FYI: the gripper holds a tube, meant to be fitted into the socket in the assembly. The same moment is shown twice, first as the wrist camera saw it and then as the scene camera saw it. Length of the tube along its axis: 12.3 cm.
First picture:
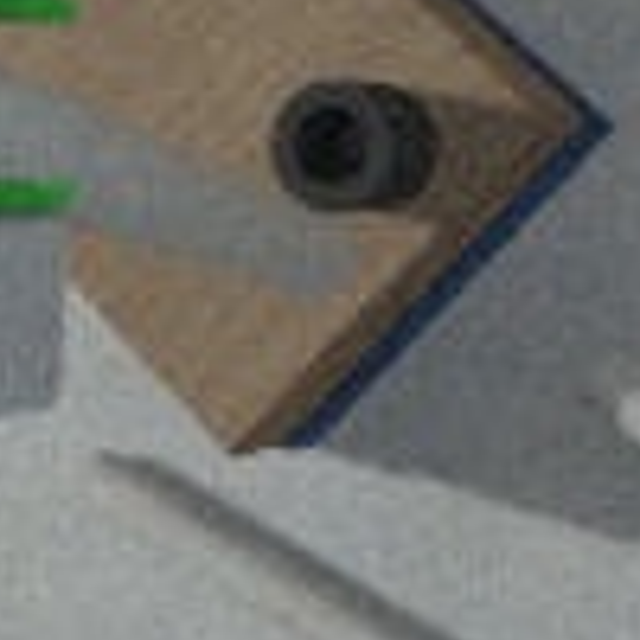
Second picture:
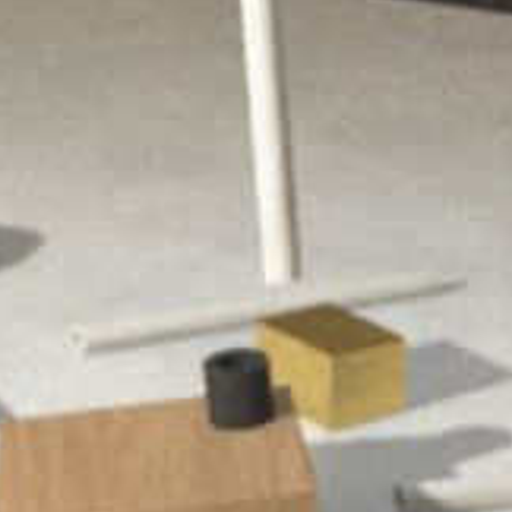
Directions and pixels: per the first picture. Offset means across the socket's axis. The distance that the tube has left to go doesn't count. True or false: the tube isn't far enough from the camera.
True
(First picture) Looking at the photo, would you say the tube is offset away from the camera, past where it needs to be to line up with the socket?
No
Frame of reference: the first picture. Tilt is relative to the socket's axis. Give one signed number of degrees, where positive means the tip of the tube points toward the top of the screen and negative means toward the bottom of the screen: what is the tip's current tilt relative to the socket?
-7
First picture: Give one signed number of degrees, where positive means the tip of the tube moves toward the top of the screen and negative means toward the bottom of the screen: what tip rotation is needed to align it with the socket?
7
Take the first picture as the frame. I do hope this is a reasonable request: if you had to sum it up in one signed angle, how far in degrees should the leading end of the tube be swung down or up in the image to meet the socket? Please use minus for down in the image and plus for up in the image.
+7°
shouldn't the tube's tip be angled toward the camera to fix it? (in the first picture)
yes
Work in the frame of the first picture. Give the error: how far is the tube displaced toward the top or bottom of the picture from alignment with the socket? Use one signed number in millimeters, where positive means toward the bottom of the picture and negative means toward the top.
+13 mm
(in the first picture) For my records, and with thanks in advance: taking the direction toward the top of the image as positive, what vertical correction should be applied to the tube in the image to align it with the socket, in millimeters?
+13 mm
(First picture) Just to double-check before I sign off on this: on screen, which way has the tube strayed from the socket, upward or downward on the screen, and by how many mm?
Downward, 13 mm
